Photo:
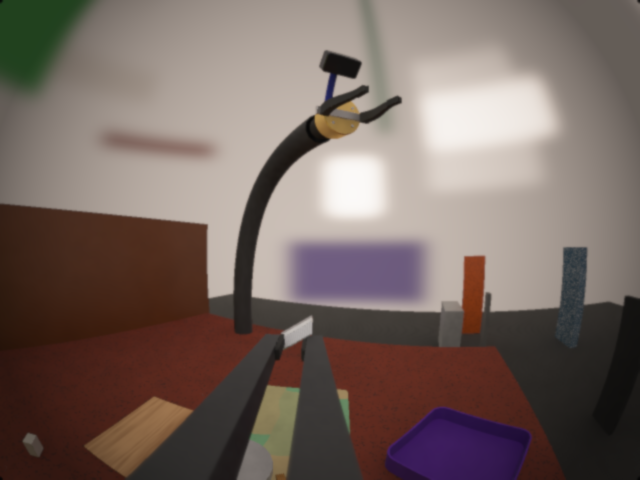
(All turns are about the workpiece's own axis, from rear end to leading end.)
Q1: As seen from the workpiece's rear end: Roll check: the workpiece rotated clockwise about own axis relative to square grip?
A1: no
